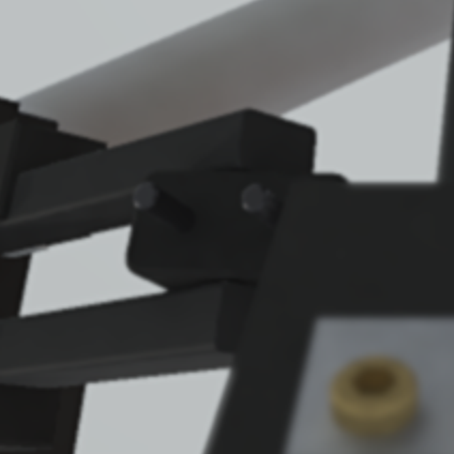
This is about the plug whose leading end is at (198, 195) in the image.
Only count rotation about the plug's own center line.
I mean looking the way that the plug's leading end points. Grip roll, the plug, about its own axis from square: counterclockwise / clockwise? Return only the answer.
Counterclockwise
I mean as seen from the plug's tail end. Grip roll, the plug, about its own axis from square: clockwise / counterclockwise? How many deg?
Counterclockwise, 2°
